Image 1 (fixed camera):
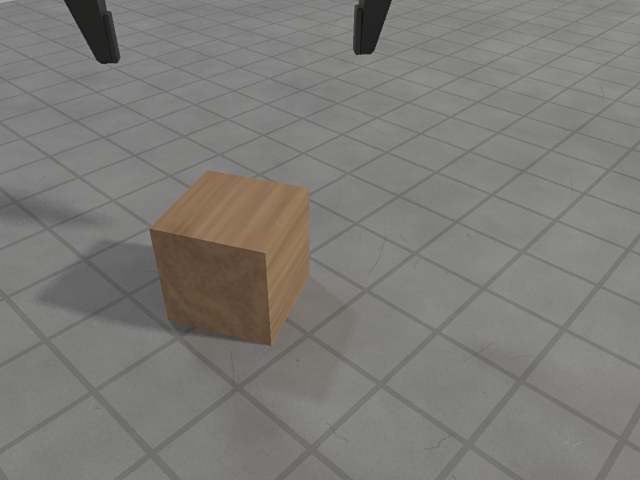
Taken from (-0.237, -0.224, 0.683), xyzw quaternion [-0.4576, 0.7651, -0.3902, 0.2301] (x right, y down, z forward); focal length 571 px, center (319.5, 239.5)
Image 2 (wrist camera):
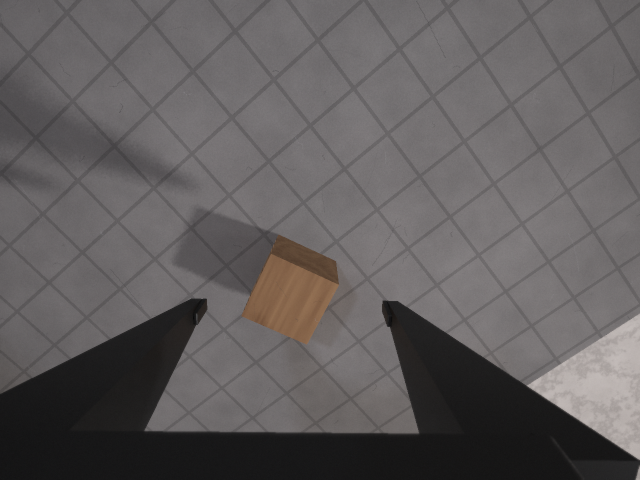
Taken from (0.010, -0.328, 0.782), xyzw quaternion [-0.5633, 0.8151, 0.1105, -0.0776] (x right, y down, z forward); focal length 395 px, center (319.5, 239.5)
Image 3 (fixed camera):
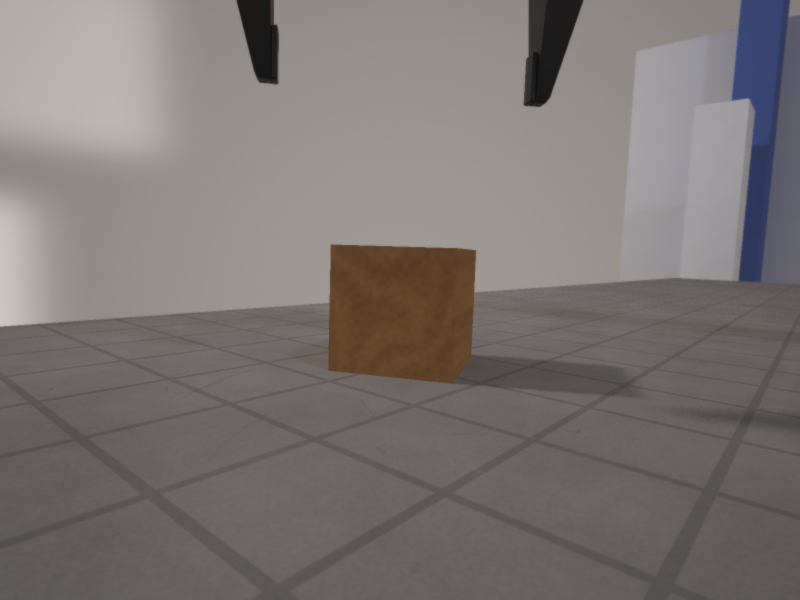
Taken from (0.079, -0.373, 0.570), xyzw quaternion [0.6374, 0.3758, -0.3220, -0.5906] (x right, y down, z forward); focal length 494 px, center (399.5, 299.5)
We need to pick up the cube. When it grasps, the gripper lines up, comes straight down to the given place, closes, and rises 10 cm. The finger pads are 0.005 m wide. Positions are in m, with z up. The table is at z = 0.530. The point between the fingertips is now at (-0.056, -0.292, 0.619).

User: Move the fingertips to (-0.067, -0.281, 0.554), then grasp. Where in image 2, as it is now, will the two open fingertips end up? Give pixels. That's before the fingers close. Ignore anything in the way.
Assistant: (227, 280) and (354, 281)

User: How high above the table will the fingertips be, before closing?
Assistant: 0.024 m

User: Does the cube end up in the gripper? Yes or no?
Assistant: Yes
